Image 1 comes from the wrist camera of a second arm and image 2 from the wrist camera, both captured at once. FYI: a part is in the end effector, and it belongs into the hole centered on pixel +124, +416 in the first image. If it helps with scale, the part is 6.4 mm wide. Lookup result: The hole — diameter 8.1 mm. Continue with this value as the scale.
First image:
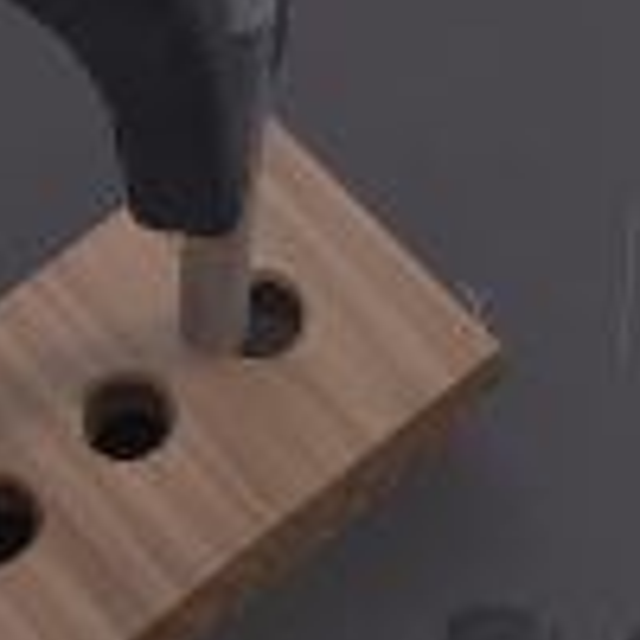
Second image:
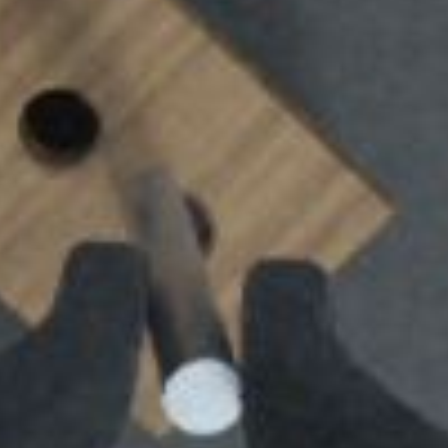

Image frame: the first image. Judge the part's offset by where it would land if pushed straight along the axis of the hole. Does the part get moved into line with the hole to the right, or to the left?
left
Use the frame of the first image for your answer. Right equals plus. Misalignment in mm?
9 mm
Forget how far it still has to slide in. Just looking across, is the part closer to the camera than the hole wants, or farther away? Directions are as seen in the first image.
farther away
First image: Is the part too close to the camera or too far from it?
Too far
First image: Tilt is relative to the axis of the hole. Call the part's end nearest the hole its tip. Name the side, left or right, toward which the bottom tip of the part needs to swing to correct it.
right
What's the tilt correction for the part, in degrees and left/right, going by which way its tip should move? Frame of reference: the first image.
8° right
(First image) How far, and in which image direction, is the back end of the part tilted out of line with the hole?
8° to the right
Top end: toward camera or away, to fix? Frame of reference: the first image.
toward
